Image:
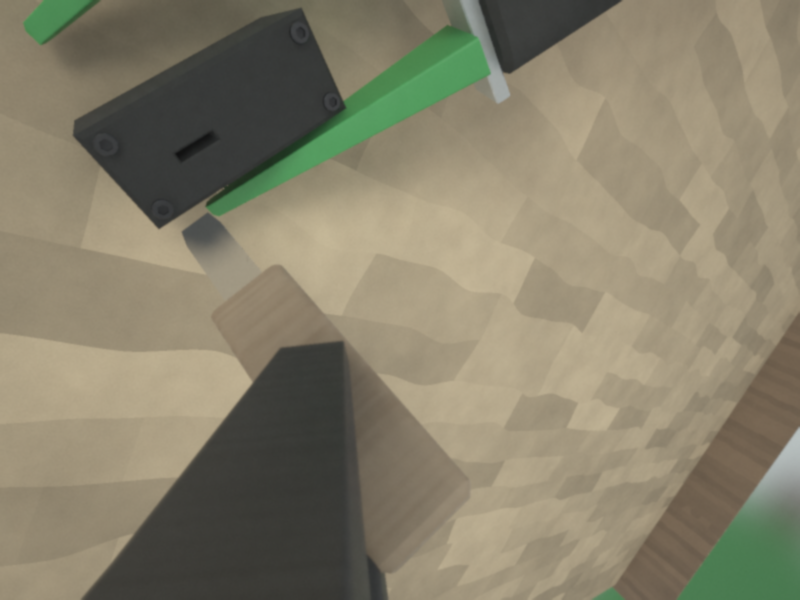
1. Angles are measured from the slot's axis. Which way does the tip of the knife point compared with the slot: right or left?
Left

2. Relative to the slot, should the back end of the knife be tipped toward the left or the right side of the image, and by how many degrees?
Toward the left side, 7 degrees

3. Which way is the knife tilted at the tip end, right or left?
Left

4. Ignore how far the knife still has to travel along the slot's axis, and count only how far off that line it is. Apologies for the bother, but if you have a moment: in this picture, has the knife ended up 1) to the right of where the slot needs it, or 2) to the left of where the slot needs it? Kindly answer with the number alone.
2

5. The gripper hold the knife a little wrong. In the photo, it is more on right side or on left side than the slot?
Left side

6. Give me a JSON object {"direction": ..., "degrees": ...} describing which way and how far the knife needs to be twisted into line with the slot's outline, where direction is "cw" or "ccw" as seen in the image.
{"direction": "cw", "degrees": 4}

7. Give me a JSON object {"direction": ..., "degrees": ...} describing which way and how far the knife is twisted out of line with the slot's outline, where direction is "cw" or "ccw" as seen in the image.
{"direction": "ccw", "degrees": 4}

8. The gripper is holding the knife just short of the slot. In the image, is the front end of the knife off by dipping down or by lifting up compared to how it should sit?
up

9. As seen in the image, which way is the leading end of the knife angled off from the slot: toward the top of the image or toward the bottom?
top

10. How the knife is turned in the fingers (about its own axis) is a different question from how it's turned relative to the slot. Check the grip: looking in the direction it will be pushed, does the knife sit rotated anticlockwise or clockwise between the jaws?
It sits rotated anticlockwise between the jaws.

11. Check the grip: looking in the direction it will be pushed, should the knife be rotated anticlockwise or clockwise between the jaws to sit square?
It should be rotated clockwise between the jaws.

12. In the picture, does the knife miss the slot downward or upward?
It misses downward in the picture.

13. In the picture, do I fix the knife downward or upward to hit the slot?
Fix it upward in the picture.

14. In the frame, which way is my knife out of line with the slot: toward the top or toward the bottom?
bottom
